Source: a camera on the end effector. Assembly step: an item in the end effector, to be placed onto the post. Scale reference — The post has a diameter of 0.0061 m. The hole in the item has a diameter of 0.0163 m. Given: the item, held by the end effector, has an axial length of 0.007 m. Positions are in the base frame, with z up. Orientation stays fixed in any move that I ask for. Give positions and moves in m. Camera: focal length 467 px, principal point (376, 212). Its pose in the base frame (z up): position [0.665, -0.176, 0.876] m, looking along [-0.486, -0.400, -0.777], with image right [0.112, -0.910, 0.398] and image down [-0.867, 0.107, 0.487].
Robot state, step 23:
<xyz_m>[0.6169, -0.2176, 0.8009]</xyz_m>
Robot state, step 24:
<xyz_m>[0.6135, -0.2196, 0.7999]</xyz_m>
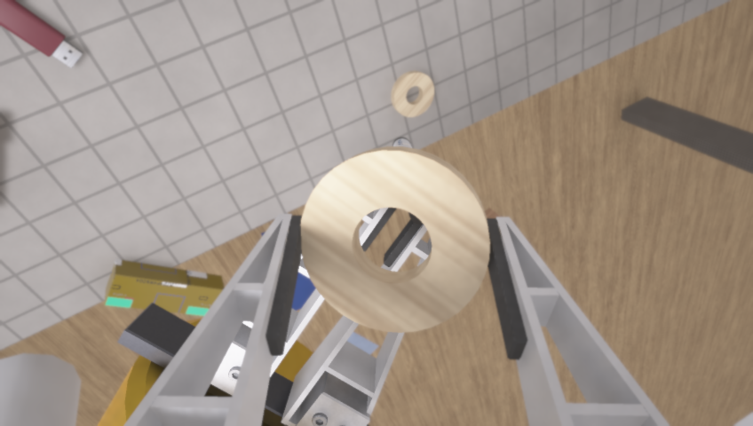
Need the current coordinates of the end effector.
[0.6135, -0.2196, 0.7999]
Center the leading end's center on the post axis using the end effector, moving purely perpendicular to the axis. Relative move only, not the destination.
[0.0025, -0.0058, 0.0022]
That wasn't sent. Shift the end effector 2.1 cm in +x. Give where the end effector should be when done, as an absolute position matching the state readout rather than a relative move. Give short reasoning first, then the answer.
Now at [0.6135, -0.2196, 0.7999]
Move by [0.0210, 0.0000, 0.0000]
x: 0.6135 + 0.0210 = 0.6345
y: -0.2196 + 0.0000 = -0.2196
z: 0.7999 + 0.0000 = 0.7999
=> [0.6345, -0.2196, 0.7999]
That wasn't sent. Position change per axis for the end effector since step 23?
[-0.0034, -0.0020, -0.0010]
